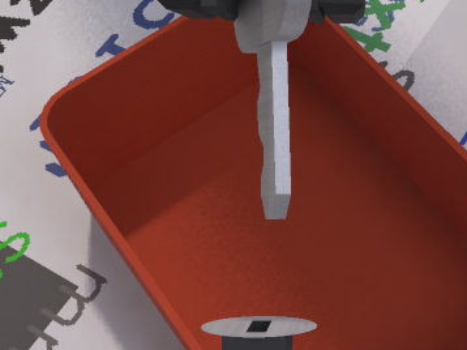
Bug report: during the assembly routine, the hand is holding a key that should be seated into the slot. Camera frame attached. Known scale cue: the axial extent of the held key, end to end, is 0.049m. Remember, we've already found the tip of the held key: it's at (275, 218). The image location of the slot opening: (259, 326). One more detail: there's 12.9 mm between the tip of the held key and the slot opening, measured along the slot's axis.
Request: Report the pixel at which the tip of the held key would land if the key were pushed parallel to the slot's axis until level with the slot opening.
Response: (275, 325)
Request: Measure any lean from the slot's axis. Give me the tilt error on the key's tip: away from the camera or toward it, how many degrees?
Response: Toward the camera, 3°
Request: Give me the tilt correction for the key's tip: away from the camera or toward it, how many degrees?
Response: Away from the camera, 3°
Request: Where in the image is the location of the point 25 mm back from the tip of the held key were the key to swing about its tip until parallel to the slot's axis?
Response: (275, 12)
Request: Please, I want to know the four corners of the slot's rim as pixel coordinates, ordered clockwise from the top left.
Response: (253, 320), (272, 320), (265, 332), (245, 332)
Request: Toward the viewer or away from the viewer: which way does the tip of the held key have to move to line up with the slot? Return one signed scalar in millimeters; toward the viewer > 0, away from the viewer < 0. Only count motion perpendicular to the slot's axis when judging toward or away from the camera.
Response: 0
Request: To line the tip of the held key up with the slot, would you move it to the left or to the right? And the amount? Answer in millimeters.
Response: left, 2 mm
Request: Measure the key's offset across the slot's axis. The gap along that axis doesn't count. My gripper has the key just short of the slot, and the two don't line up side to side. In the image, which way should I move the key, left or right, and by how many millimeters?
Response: Left, 2 mm
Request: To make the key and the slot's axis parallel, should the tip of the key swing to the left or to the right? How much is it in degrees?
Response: left, 2°
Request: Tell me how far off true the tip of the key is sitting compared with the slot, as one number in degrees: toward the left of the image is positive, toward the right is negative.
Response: -2°
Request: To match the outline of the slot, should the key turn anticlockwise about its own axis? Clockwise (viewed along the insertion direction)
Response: no
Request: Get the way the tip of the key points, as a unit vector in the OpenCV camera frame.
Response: [0.03, 1.00, -0.05]
